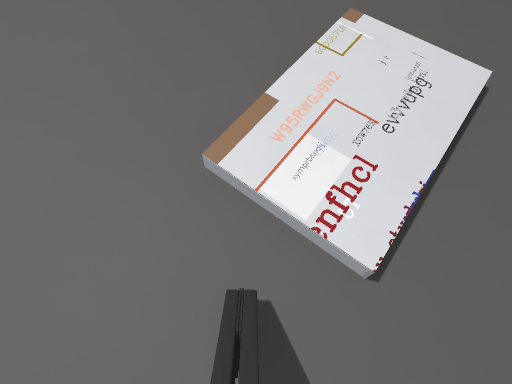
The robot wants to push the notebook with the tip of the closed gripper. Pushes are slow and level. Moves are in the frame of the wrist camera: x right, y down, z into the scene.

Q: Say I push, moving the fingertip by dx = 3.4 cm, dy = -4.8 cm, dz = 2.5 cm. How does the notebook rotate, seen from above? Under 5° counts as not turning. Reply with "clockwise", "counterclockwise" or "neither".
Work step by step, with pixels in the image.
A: The push goes from [241, 307] to [313, 193].
In the image, it goes mostly up.
The center of mass is at [356, 116].
The push's line passes through the center of mass.
Pushing up, through the center of mass, slides it with almost no turn.
Answer: neither
